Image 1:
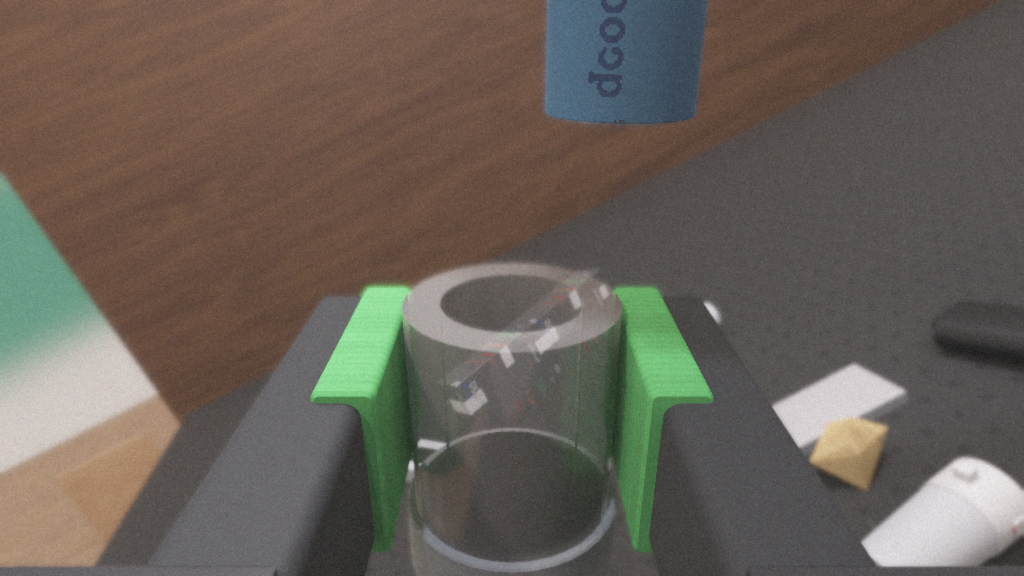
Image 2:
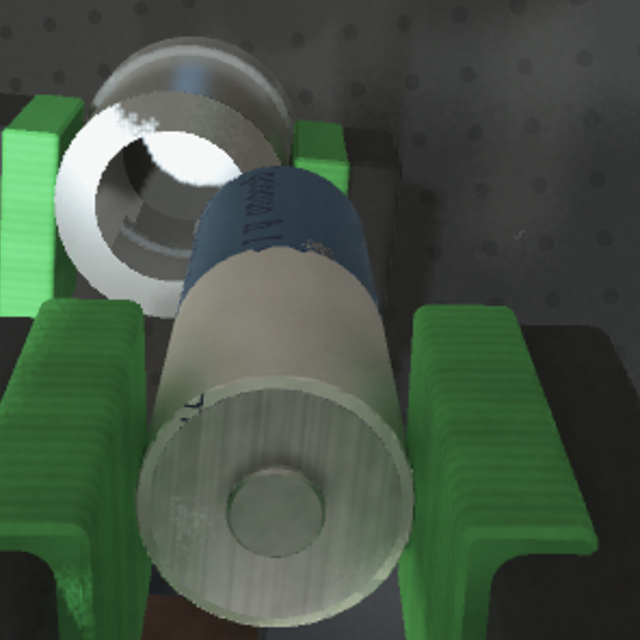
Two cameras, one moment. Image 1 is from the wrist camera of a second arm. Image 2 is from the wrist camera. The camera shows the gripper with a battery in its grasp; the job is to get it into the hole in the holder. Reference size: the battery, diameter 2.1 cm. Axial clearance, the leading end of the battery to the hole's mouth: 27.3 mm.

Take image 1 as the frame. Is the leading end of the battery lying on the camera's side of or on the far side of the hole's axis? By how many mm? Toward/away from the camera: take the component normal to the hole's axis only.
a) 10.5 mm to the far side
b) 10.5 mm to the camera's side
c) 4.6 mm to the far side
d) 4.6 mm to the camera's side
c

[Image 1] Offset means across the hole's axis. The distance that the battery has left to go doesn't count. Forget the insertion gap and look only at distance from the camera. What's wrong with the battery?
Too far from the camera.

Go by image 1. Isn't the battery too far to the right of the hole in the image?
Yes
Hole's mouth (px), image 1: (512, 300)
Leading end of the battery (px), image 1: (618, 115)
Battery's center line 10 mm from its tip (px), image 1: (623, 39)
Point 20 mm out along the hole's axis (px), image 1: (512, 171)
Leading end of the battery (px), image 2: (280, 248)
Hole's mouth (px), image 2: (172, 207)
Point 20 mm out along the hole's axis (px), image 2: (160, 246)
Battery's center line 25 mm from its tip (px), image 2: (279, 313)
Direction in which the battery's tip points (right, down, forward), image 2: [-0.04, -0.31, 0.95]
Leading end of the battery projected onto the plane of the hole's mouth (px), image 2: (281, 195)
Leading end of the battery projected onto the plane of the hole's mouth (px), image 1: (607, 292)
